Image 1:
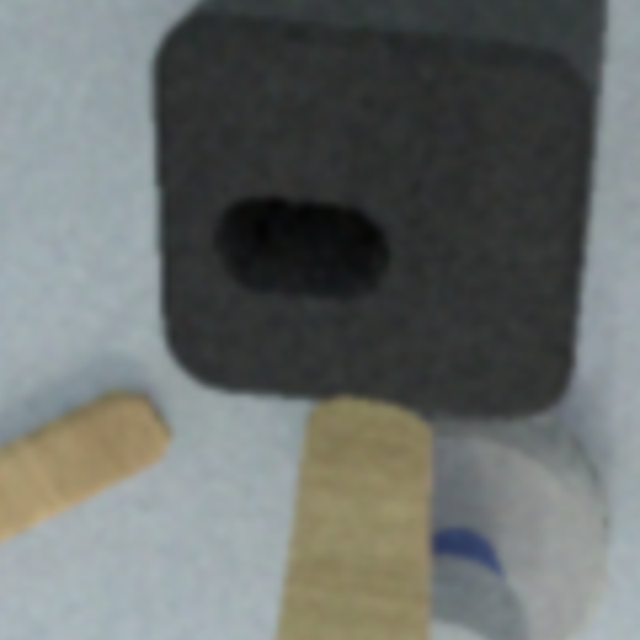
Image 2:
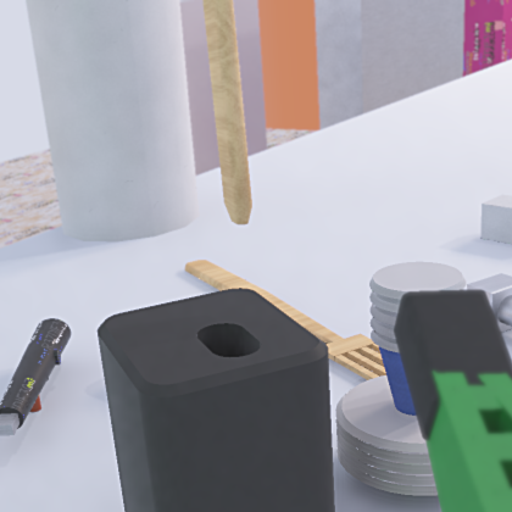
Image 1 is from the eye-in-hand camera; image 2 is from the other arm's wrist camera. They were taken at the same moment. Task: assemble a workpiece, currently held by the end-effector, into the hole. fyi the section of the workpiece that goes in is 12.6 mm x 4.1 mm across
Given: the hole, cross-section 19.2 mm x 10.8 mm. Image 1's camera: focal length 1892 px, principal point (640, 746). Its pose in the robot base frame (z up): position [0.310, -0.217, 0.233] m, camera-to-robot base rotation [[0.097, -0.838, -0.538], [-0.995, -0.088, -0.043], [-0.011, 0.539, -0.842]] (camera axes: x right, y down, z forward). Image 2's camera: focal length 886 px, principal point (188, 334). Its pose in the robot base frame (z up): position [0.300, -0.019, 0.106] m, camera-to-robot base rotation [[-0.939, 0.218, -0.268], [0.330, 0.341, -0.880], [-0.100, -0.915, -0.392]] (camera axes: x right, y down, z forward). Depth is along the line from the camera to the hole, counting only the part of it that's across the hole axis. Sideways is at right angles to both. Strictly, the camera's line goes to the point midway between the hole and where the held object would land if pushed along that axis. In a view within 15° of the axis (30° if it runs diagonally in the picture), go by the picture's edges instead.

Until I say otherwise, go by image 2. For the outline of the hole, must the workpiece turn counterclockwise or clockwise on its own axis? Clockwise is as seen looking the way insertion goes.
counterclockwise
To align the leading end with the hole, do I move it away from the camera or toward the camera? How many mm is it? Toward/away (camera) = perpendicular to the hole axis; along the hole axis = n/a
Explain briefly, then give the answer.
Image 2: leading end at (239, 222), hole at (228, 339)
Image 1: leading end at (370, 412), hole at (302, 249)
Let g be the gap along the axis, d the offset away from image 2's camera, and s the offset to the right in image 2
s ≈ 4.7 mm
In image 2 it looks 25.3 mm out along the axis: 0.92 g + 0.4 d - 0.01 s = 25.3
In image 1 it looks 13.3 mm across the axis (right is positive): 1.0 d + 0.09 s = 13.3
Solving: g = 22.0 mm, d = 12.9 mm
So: 12.9 mm toward
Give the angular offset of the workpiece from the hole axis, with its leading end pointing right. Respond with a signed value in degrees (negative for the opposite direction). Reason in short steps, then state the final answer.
Leading end at (239, 222)
30 mm back along its center line: (225, 80)
If it were straight, that would be at (228, 81)
The difference has a component of 2.6 px left
At about 4.84 px/mm, that's 2.6 / 4.84 = 0.5 mm
Its back end leans asin(0.5 / 30) = 1° that way, so its leading end points right
So: 1
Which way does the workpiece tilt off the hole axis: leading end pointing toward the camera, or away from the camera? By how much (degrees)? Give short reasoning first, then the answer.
Leading end at (239, 222)
30 mm back along its center line: (225, 80)
If it were straight, that would be at (228, 81)
The difference has a component of 1.9 px away from the camera
At about 0.65 px/mm, that's 1.9 / 0.65 = 2.9 mm
Its back end leans asin(2.9 / 30) = 6° that way, so its leading end points toward the camera
So: 6° toward
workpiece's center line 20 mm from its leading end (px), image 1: (363, 501)
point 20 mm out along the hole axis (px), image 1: (269, 312)
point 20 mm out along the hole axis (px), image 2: (220, 251)
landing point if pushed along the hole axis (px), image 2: (247, 315)
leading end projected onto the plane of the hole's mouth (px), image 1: (396, 336)
